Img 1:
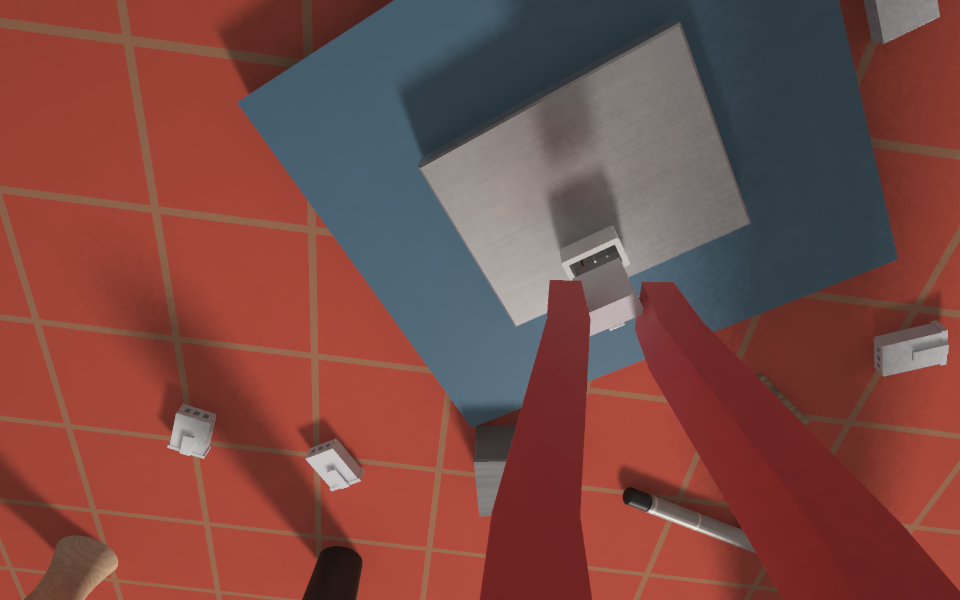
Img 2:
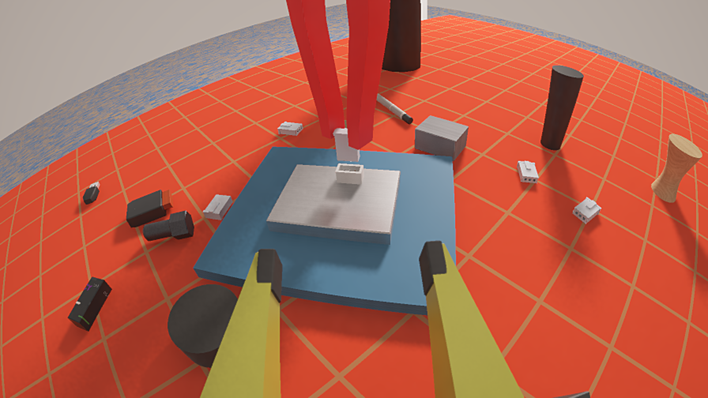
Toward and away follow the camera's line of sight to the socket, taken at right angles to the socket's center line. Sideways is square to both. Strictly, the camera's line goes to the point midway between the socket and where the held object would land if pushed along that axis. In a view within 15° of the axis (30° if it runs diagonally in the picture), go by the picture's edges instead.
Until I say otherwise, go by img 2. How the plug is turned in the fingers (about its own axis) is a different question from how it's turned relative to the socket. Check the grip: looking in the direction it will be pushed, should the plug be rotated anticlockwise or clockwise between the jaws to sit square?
It should be rotated clockwise between the jaws.
